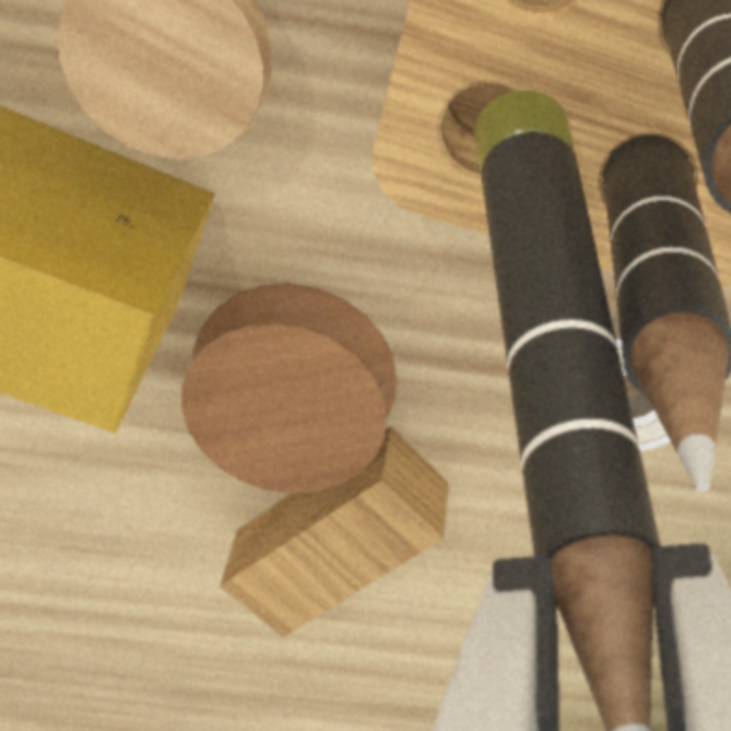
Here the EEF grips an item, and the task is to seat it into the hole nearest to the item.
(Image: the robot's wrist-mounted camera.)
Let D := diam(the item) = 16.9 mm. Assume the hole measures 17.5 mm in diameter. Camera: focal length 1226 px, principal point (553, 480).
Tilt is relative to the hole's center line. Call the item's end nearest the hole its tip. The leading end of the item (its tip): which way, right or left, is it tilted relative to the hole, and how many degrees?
Left, 8°

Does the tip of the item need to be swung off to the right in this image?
Yes.

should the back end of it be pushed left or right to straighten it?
left

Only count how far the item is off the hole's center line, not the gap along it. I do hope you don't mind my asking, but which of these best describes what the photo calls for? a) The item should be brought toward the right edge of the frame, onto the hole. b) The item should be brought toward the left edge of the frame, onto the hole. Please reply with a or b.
b

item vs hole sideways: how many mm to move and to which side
5.9 mm, left

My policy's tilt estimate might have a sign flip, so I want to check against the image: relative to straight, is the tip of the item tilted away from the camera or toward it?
The tip is tilted toward the camera.

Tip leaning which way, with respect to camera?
Toward the camera.

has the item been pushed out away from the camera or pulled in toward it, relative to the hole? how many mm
pulled in toward the camera, 3.7 mm

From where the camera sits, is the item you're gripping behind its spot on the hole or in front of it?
In front

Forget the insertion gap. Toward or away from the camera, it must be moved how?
Away from the camera
